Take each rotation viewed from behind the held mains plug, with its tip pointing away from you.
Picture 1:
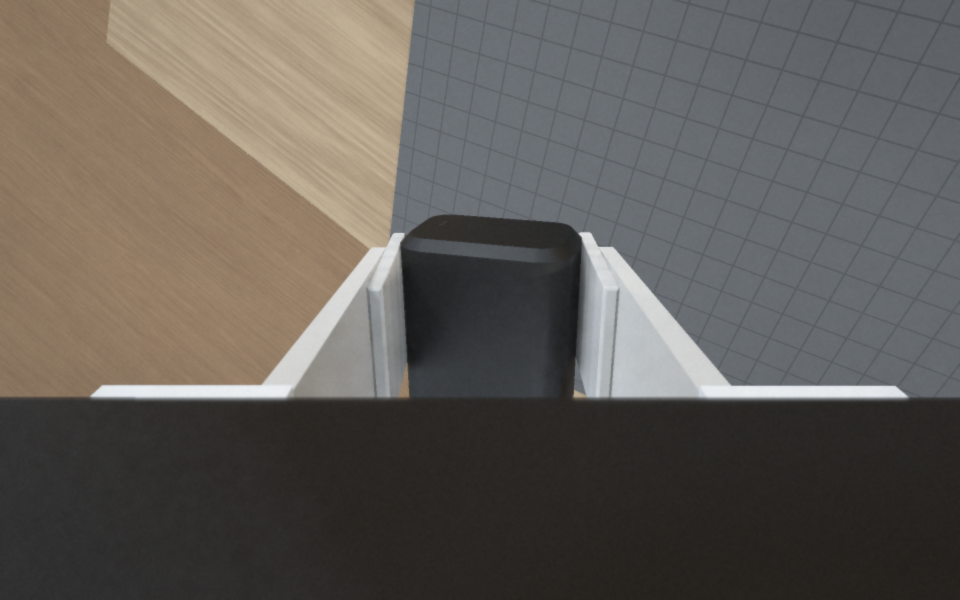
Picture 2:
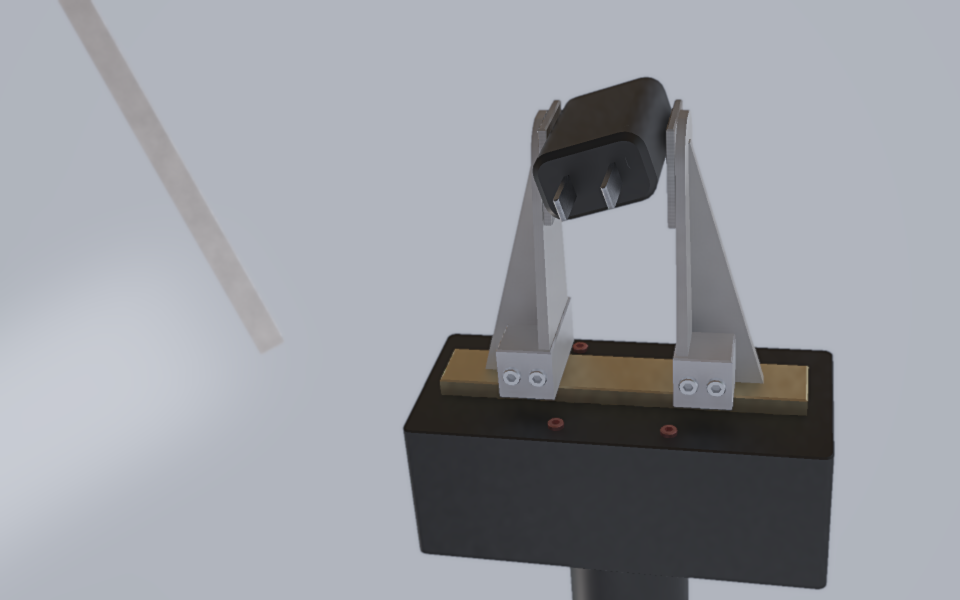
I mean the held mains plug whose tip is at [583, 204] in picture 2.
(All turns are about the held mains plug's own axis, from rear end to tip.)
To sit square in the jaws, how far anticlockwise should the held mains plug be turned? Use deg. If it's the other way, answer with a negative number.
16.8

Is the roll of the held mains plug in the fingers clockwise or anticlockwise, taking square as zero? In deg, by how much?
16.8° clockwise
